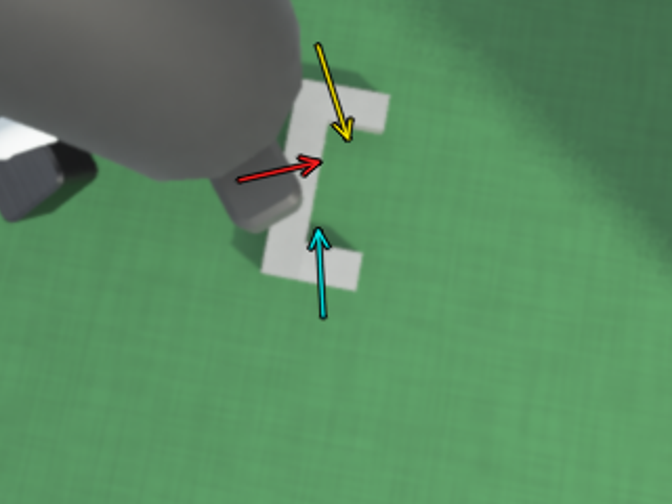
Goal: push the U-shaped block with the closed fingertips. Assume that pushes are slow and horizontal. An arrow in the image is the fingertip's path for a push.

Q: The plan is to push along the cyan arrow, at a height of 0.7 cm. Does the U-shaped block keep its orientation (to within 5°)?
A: Yes.
